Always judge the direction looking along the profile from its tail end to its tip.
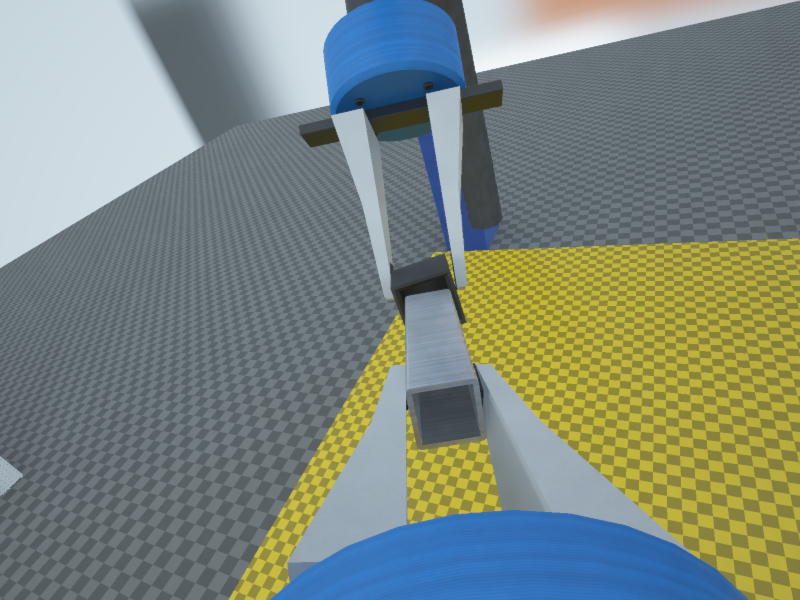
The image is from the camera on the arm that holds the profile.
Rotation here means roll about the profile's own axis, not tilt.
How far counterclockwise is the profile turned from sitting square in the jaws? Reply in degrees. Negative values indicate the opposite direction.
10

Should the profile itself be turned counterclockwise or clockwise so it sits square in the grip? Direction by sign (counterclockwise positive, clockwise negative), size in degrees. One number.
-10

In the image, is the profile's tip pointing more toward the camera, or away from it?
Away
